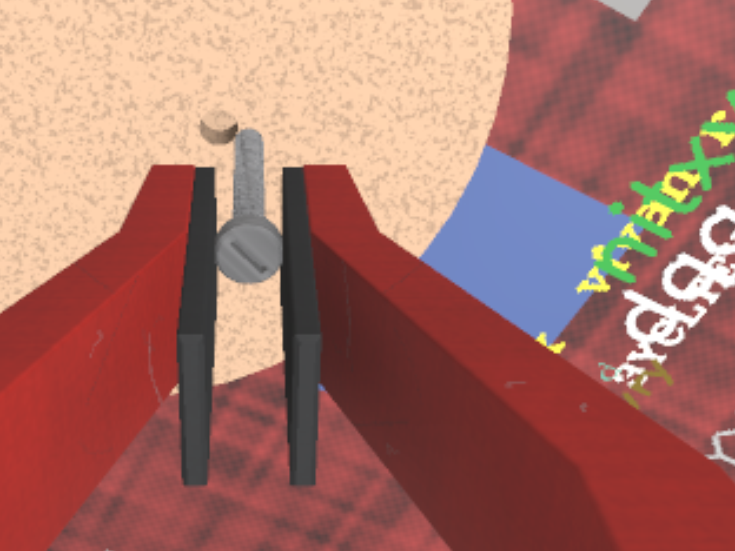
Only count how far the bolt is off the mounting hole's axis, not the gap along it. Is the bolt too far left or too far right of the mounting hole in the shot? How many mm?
Right, 4.2 mm
